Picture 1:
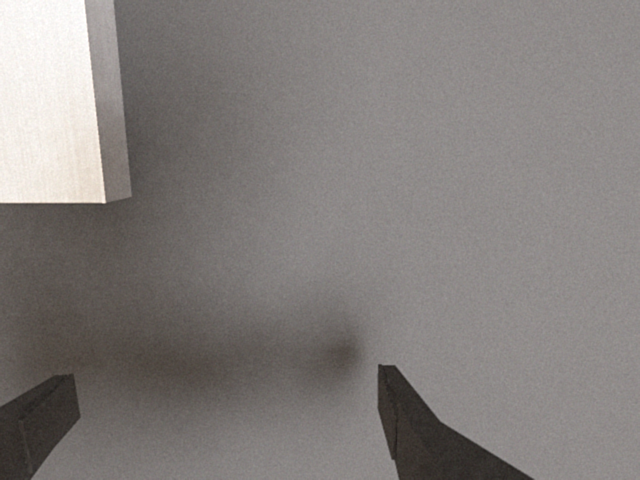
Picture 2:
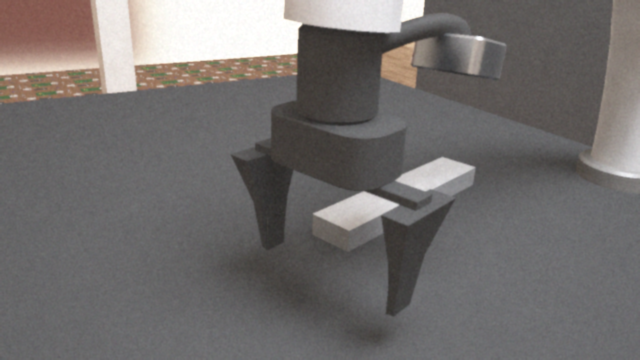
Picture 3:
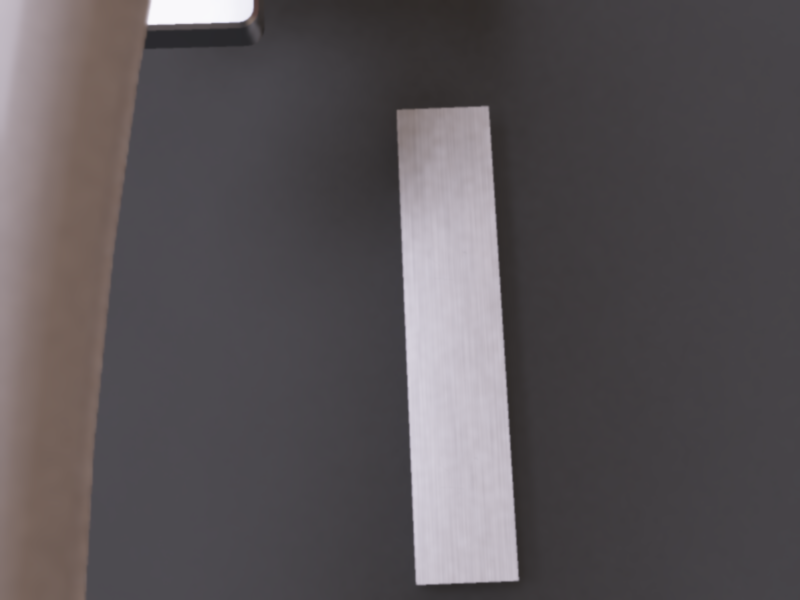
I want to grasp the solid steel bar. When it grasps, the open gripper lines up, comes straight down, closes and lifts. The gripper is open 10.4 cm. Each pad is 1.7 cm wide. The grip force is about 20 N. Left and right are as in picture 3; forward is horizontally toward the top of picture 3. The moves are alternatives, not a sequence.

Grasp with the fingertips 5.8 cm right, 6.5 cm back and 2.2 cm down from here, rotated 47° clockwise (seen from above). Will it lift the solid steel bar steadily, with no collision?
No.

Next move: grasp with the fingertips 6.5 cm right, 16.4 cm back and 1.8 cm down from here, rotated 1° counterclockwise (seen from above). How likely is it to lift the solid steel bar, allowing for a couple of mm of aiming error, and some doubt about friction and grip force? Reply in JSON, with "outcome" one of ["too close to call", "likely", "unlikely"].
{"outcome": "likely"}

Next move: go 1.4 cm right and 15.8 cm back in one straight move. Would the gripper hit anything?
No
